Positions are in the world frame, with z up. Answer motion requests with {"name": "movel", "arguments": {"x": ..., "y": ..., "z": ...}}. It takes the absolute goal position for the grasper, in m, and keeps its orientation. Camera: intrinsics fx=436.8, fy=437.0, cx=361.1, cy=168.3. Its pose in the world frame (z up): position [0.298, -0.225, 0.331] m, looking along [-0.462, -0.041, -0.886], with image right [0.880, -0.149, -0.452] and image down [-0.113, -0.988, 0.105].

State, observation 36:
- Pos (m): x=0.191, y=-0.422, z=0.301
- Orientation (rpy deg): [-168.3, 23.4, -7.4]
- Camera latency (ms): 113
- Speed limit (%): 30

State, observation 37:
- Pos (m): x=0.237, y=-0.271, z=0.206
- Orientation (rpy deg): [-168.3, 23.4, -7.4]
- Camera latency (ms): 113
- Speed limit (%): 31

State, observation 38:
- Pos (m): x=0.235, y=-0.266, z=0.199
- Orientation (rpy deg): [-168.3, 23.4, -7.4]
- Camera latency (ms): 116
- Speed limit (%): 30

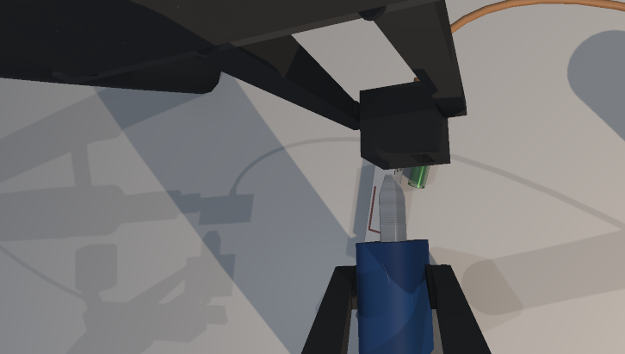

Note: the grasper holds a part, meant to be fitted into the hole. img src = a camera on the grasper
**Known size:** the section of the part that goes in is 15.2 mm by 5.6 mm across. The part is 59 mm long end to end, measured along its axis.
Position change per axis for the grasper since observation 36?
x=0.044, y=0.156, z=-0.102
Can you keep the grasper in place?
{"name": "movel", "arguments": {"x": 0.235, "y": -0.266, "z": 0.199}}
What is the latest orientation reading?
[-168.3, 23.4, -7.4]
